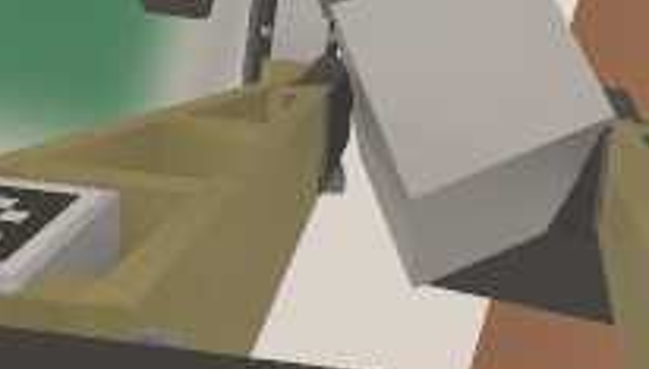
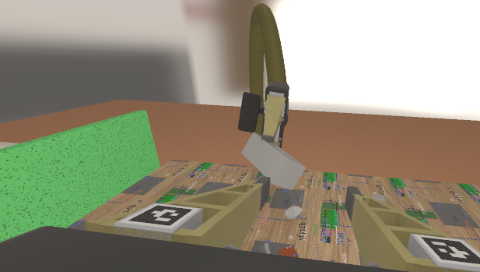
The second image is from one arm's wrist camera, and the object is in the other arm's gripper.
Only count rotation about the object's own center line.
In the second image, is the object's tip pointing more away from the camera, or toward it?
toward
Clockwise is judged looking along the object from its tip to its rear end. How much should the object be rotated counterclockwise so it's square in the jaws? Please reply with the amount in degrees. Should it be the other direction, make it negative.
30
